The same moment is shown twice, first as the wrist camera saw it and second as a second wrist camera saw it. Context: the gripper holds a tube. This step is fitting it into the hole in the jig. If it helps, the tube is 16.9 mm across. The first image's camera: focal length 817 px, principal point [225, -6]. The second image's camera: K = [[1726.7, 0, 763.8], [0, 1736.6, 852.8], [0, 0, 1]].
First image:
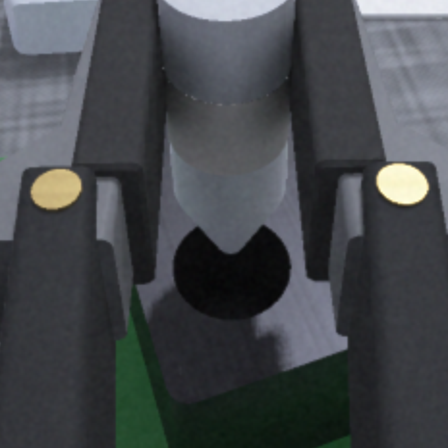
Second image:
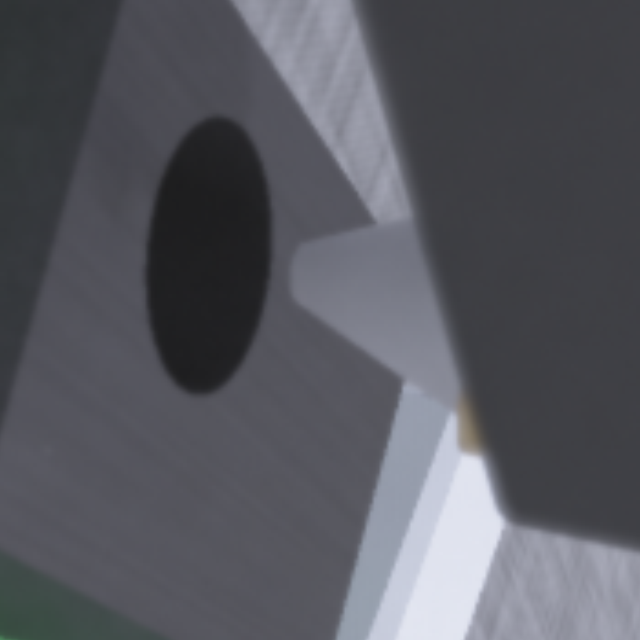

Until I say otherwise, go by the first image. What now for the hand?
It's lined up and straight, so push it straight in.
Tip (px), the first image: [230, 242]
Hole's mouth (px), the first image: [231, 265]
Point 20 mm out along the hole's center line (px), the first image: [230, 188]
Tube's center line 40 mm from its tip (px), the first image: [227, 58]
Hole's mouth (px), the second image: [213, 259]
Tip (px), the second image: [302, 272]
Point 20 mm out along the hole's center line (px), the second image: [470, 313]
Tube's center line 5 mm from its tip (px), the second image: [367, 286]
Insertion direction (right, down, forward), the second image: [-0.97, -0.23, 0.10]
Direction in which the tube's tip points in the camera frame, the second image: [-0.97, -0.23, 0.10]
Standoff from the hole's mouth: 7.1 mm
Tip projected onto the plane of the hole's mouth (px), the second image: [212, 254]
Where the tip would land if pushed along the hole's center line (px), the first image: [230, 267]
